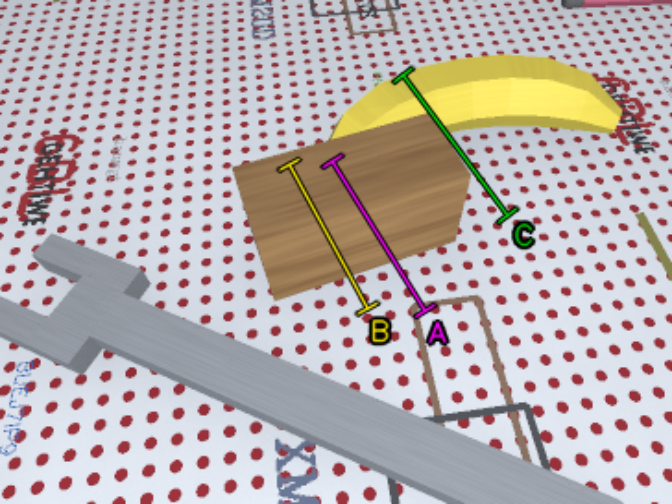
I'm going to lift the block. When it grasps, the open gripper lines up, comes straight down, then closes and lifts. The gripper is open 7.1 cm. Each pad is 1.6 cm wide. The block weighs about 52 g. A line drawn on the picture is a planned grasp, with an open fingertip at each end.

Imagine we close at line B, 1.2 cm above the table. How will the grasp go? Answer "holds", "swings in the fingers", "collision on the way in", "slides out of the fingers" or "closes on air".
holds
